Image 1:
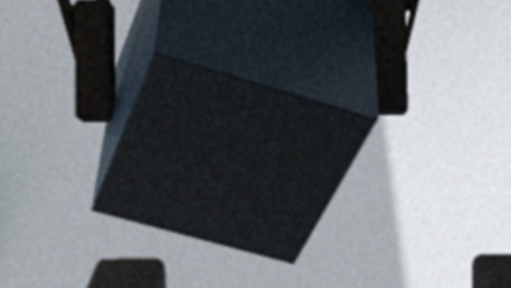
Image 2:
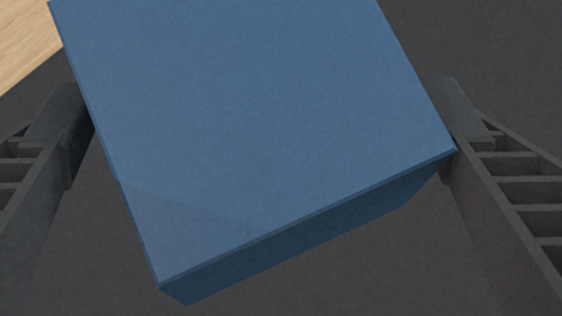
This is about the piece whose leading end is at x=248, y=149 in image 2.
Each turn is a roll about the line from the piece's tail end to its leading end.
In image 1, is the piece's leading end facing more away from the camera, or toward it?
toward
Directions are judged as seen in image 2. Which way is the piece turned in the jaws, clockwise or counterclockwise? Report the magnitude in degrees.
counterclockwise, 23°
